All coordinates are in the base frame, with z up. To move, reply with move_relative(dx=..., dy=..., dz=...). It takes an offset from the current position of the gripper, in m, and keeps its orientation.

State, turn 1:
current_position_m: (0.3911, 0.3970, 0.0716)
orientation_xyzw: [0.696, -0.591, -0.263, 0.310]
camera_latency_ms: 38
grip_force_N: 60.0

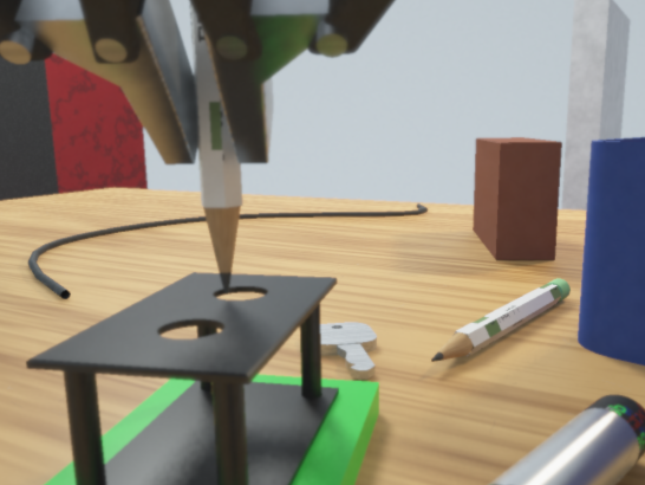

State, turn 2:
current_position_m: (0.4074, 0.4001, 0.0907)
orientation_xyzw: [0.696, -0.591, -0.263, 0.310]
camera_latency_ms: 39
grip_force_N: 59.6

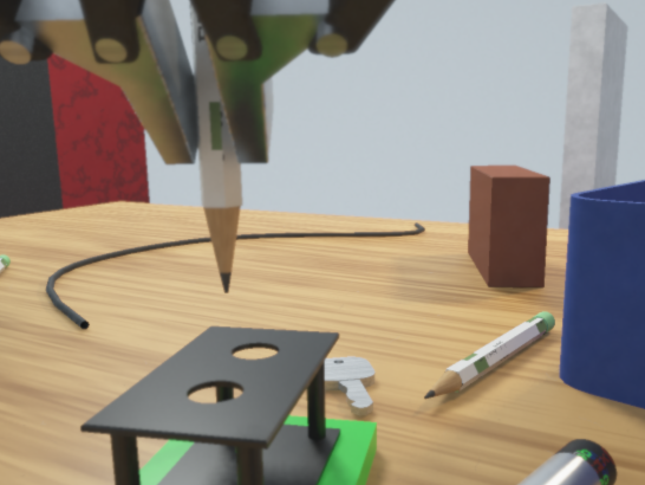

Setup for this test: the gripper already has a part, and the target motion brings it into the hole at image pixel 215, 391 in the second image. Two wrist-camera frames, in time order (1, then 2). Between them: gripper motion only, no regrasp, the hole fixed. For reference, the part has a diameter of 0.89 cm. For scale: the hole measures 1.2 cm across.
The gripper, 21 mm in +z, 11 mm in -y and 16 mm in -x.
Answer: move_relative(dx=-0.0160, dy=-0.0110, dz=0.0210)
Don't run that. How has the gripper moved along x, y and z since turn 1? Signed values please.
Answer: (0.0163, 0.0031, 0.0191)
